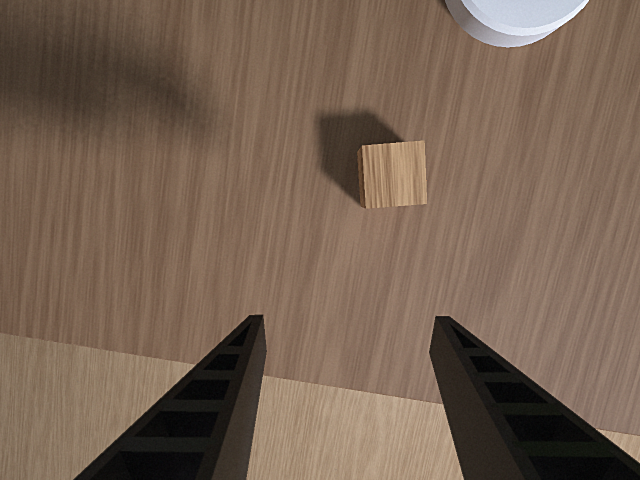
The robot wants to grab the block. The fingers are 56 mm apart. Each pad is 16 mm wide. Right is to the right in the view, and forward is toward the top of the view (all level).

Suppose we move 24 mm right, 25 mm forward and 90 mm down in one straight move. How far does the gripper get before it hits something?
All the way

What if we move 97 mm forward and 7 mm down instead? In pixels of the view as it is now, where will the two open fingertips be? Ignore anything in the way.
(262, 34) and (437, 33)

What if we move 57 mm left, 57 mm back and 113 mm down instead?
(209, 349) and (292, 350)
